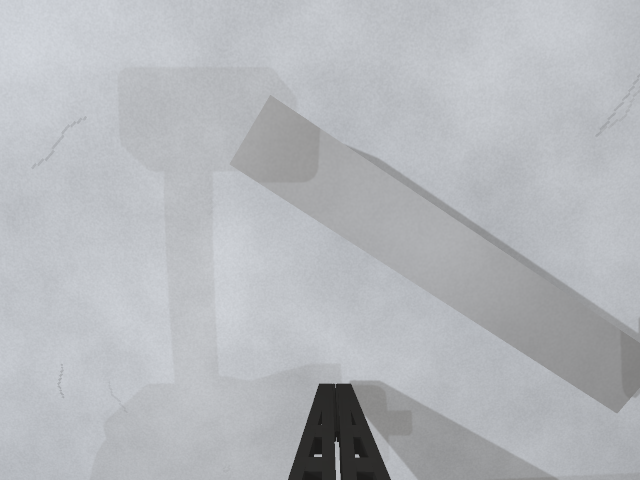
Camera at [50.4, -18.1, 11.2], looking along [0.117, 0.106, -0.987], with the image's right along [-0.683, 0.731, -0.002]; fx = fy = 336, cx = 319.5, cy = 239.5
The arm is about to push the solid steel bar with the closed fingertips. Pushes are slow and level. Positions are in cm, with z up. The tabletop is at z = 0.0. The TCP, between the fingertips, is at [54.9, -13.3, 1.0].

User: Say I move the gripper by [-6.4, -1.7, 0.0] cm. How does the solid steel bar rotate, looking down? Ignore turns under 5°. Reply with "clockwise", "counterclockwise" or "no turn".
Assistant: clockwise

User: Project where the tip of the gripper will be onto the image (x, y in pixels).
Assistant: [439, 214]

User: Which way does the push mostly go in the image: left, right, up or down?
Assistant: up

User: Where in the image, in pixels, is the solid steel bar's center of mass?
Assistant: [437, 254]
